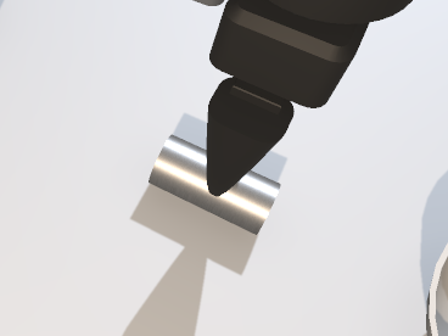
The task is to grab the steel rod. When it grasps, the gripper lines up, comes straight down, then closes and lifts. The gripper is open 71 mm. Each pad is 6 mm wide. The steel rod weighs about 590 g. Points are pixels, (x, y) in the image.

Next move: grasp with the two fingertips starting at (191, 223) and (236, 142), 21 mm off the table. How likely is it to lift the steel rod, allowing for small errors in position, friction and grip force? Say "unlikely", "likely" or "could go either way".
could go either way
